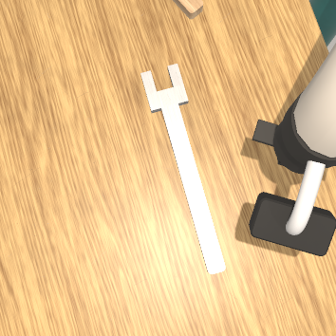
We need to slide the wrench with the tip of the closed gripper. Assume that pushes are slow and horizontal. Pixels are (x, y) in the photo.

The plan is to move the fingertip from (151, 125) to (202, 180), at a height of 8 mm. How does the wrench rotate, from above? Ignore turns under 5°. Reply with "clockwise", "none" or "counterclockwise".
none
